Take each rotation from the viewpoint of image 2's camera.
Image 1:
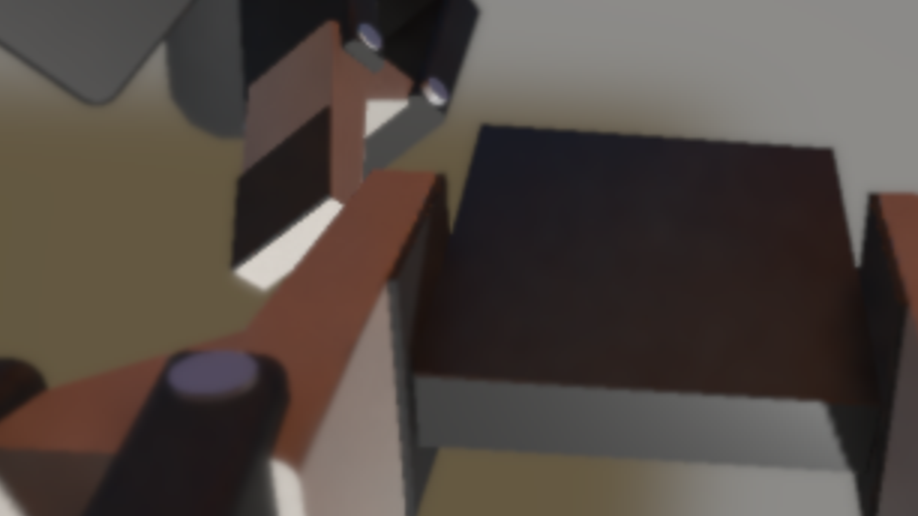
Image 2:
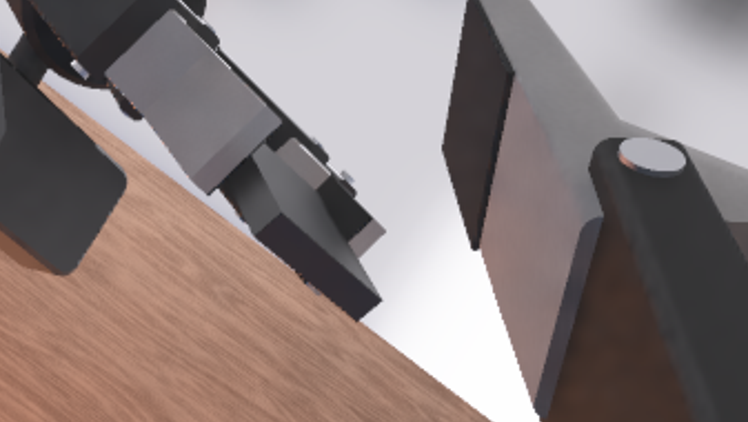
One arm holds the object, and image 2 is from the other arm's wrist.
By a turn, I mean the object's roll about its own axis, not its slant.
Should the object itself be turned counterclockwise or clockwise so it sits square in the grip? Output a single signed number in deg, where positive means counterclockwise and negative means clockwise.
-2.4
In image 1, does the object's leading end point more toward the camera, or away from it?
Away
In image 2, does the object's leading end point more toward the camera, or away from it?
Toward
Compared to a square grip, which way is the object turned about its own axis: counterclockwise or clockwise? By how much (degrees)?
2.4° counterclockwise
